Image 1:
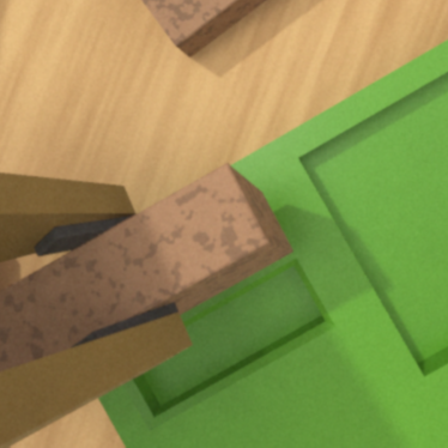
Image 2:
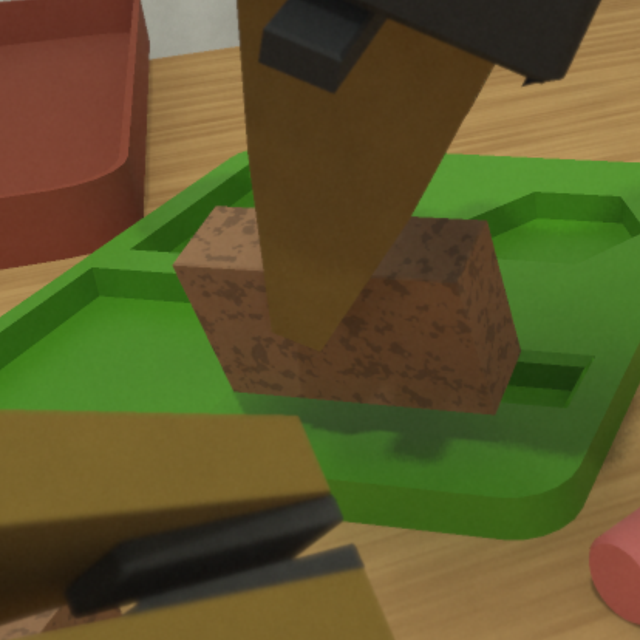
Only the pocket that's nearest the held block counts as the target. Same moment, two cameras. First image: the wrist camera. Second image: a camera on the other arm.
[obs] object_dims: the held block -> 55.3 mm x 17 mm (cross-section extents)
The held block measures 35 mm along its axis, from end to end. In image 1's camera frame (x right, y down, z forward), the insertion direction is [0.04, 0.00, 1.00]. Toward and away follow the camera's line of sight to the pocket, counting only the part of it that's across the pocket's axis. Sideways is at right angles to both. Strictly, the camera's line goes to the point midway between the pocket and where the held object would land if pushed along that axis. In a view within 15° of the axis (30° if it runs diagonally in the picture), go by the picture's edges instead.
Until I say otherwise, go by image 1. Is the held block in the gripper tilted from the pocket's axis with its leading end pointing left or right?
right
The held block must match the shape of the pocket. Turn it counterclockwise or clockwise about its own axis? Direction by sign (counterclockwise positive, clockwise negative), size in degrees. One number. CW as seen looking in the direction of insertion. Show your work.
Across its leading end, its midline runs from (169, 244) to (196, 305)
Matched to the pocket, that would run from (169, 244) to (197, 305)
So it's rolled about 0°
Final answer: 0
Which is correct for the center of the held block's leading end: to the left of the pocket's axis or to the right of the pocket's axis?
left
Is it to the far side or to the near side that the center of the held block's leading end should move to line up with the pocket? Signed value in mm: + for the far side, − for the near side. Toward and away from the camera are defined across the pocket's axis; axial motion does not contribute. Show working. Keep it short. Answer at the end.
Image 1: leading end at (183, 274), pocket at (222, 344)
Image 2: leading end at (377, 372), pocket at (450, 369)
Let g be the gap along the axis, d the offset away from image 1's camera, and s the offset to the right in image 1
s ≈ -18.6 mm
In image 1 it looks -11.6 mm out along the axis: 0.4 g + 0.91 d + 0.15 s = -11.6
In image 2 it looks 1.4 mm out along the axis: 0.87 g + 0.03 d + 0.5 s = 1.4
Solving: g = 12.8 mm, d = -15.3 mm
Final answer: 15.3
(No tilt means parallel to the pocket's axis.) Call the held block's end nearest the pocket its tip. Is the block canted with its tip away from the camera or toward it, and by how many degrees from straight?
Tip away from the camera, 9°
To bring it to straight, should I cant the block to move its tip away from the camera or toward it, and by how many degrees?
Tip toward the camera, 9°
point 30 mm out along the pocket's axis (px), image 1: (200, 399)
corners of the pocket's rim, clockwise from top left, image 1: (120, 365), (293, 267), (325, 323), (152, 421)
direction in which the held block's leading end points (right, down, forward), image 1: [0.16, 0.24, 0.96]
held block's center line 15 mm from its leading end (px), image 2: (357, 318)
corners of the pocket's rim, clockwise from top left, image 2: (349, 340), (584, 359), (560, 402), (313, 380)
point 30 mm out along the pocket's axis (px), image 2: (434, 246)
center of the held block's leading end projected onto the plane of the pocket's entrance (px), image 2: (386, 427)
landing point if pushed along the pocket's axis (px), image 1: (194, 263)
